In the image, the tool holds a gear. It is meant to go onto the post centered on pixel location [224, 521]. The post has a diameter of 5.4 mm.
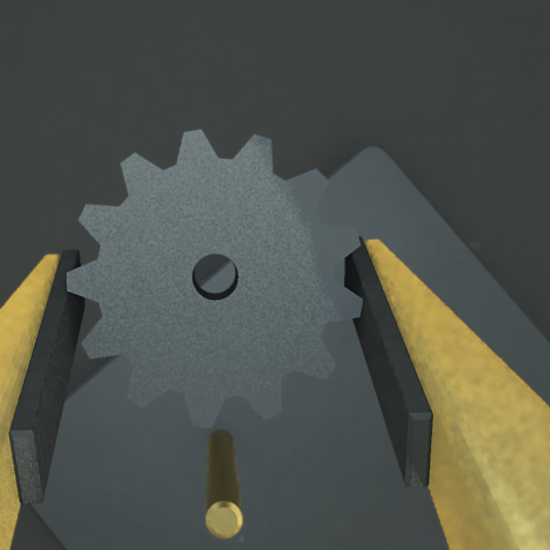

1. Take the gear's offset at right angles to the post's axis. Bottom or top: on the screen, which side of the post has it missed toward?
top
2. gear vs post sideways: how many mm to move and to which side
1 mm, right
